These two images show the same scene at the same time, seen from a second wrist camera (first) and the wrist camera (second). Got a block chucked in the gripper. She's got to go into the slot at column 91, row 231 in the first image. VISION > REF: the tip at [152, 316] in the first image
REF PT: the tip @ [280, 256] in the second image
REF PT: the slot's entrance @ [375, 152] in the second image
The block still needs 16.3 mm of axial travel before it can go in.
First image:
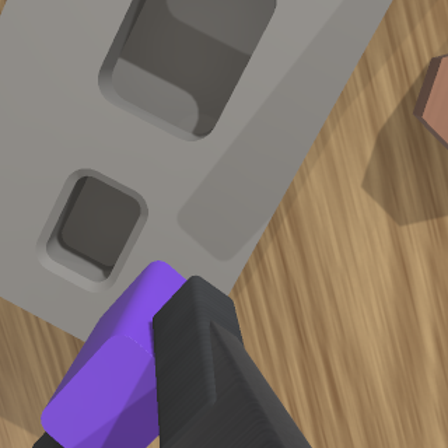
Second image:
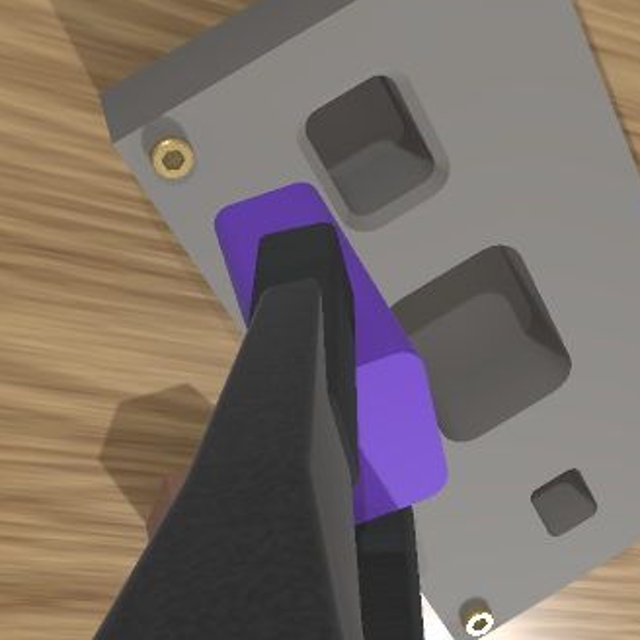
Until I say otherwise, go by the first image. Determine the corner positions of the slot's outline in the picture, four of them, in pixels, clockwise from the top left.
[79, 171], [144, 205], [102, 289], [39, 256]
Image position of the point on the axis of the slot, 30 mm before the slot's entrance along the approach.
[52, 270]
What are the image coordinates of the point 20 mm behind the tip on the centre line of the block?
[134, 359]
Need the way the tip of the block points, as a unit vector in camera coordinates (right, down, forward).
[0.18, -0.21, 0.96]
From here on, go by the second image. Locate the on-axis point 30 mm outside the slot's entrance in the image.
[457, 258]
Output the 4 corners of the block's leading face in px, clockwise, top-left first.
[209, 211], [314, 176], [345, 298], [247, 332]
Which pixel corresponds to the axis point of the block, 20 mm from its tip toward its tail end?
[322, 344]
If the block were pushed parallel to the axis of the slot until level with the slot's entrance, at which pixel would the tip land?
[251, 198]
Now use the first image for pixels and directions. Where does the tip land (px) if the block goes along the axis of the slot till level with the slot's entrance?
[163, 290]
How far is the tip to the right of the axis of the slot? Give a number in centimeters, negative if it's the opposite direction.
+1.42
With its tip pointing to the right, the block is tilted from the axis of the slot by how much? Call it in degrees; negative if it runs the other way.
0
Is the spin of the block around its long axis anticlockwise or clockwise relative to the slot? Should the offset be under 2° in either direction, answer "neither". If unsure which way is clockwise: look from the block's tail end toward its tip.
Clockwise
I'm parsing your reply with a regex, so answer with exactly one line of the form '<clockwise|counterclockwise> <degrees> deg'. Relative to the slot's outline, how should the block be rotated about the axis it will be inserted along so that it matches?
counterclockwise 14 deg
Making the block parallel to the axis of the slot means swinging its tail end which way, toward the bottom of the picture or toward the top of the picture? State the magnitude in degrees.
1° up
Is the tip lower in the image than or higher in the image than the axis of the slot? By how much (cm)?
1.13 cm lower
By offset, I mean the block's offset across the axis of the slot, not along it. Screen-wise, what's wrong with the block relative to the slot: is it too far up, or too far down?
It's too far down on the screen.
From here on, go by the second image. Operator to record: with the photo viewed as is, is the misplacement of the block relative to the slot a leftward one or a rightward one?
Leftward
